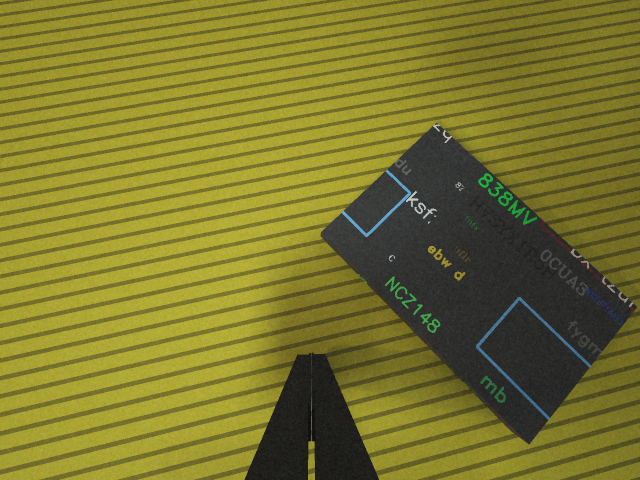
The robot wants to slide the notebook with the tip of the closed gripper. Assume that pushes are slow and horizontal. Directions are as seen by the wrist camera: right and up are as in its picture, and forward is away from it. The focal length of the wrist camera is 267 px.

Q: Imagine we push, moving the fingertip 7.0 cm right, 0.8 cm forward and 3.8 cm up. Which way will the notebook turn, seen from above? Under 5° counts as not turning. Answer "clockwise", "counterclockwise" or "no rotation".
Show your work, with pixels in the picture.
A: The push goes from [311, 367] to [446, 287].
In the picture, it goes mostly right.
The center of mass is at [471, 269].
The push's line passes through the center of mass.
Pushing right, through the center of mass, slides it with almost no turn.
Answer: no rotation
